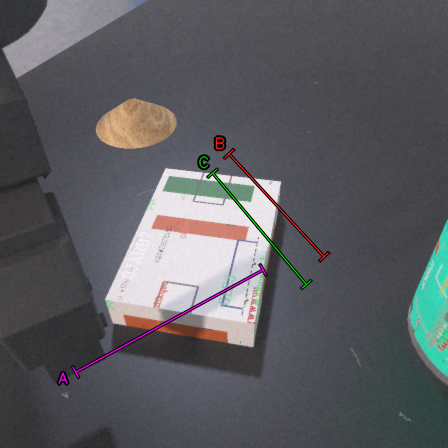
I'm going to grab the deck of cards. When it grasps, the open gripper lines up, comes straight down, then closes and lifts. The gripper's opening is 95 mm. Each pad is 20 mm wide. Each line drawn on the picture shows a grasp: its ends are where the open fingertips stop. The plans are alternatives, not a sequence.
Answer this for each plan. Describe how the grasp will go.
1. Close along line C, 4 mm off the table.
It slips out as the fingers close.
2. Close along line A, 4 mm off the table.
A finger hits the deck of cards on the way in.
